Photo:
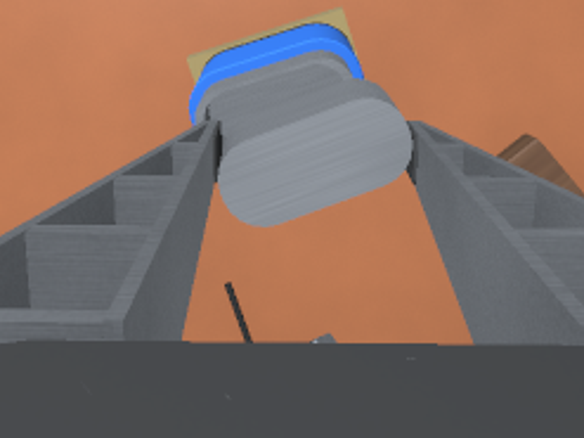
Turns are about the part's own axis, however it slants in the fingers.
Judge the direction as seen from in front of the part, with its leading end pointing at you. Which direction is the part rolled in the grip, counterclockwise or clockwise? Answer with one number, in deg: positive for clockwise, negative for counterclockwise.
21
